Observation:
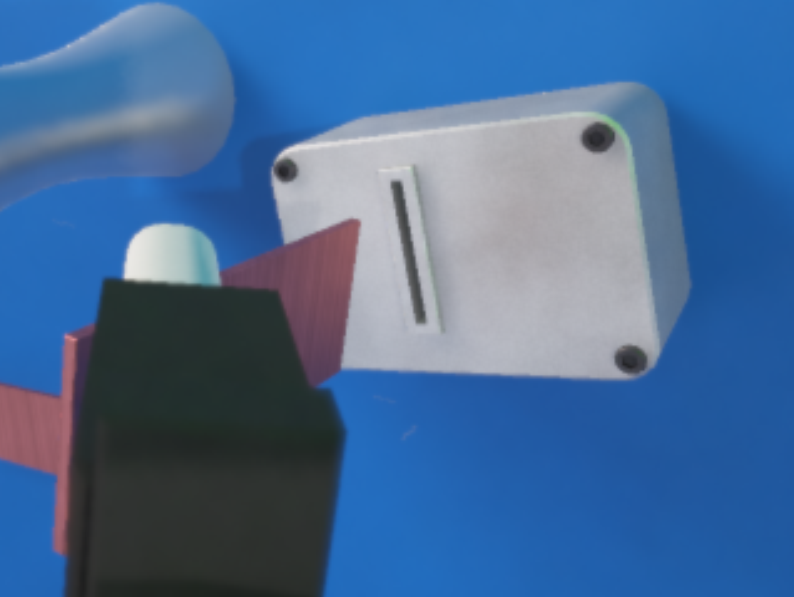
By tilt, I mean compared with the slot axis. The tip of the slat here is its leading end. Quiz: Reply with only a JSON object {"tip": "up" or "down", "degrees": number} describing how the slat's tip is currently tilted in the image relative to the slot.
{"tip": "down", "degrees": 4}
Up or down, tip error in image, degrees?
Down 4°
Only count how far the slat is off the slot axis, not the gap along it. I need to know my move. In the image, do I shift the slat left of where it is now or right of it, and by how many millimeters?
Right of it, 3.3 mm
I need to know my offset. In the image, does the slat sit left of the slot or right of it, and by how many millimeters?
Left of it, 3.3 mm
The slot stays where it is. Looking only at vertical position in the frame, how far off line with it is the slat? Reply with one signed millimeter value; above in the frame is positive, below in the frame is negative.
-2.4 mm
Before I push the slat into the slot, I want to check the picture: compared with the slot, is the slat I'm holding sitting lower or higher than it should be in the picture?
lower
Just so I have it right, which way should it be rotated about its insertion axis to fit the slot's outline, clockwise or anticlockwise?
Anticlockwise
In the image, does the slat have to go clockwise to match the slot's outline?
No.
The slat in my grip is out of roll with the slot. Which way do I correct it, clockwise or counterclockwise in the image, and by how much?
Counterclockwise, by 17°.
